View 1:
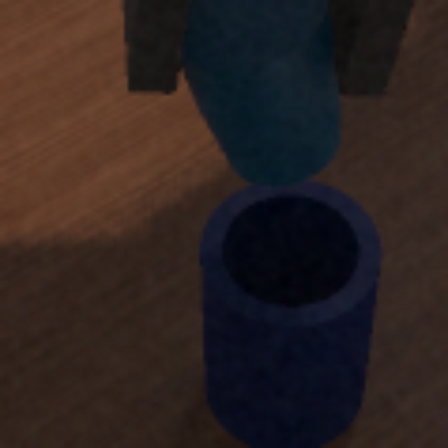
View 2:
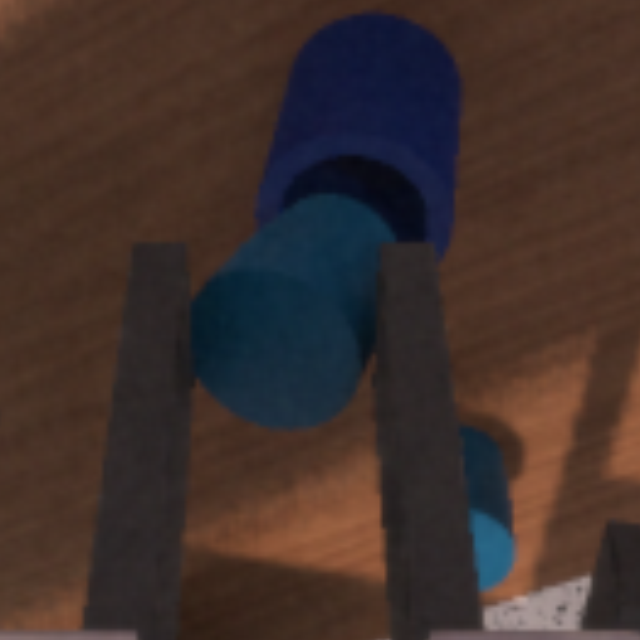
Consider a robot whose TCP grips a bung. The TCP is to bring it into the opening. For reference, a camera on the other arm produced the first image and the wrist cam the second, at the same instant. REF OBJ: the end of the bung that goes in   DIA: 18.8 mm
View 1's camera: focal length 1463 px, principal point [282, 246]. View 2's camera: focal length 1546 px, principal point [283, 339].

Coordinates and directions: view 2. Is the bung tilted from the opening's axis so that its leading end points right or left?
Right
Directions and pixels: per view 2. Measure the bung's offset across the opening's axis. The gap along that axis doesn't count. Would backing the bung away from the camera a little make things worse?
No
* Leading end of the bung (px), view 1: [283, 143]
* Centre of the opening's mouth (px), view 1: [290, 249]
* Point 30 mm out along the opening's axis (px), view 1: [297, 104]
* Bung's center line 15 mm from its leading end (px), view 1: [260, 61]
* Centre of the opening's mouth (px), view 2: [353, 220]
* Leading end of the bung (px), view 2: [336, 253]
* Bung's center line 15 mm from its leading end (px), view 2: [295, 314]
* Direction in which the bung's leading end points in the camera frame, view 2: [0.33, -0.50, 0.80]
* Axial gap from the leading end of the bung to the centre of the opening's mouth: 16.3 mm
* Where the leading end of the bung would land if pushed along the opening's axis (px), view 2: [348, 183]
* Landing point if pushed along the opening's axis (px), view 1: [281, 218]
